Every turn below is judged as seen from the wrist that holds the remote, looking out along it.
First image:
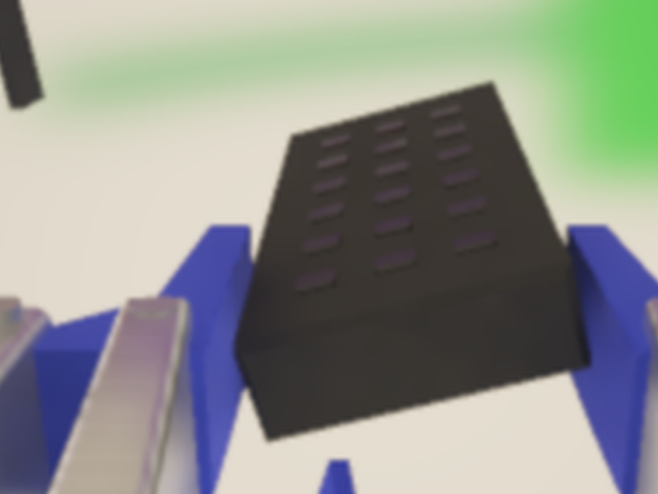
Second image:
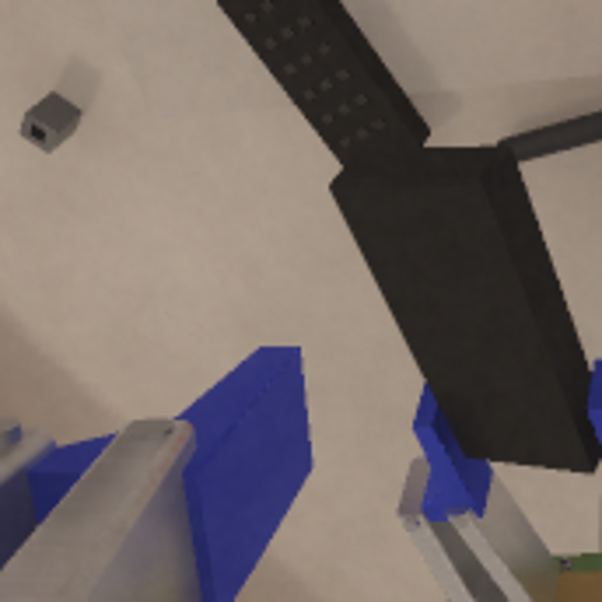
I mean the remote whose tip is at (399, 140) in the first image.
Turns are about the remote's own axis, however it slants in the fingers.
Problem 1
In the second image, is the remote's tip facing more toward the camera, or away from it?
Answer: toward
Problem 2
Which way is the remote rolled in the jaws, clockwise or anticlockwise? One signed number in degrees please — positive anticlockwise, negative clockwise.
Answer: +15
